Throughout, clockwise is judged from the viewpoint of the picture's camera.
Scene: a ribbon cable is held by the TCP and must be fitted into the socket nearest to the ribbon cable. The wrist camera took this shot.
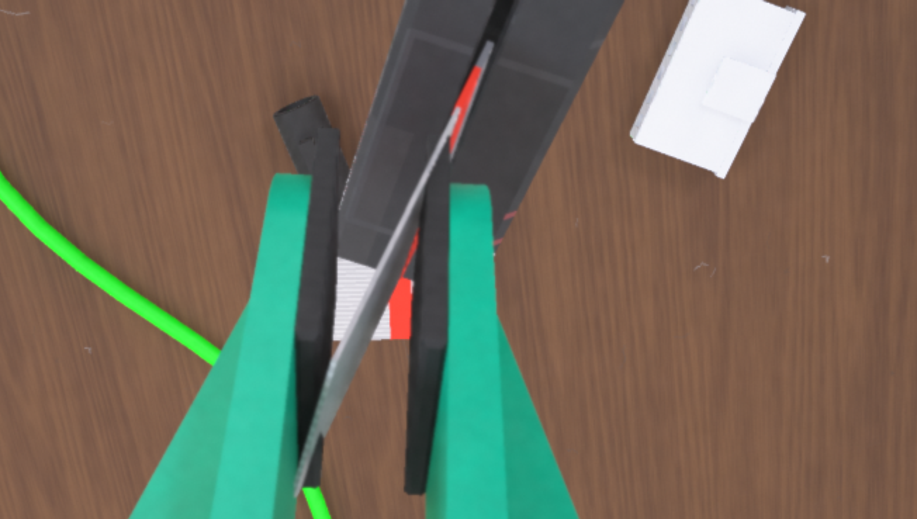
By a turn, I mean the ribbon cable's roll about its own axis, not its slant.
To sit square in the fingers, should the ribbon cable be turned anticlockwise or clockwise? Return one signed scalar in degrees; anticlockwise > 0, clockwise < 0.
10
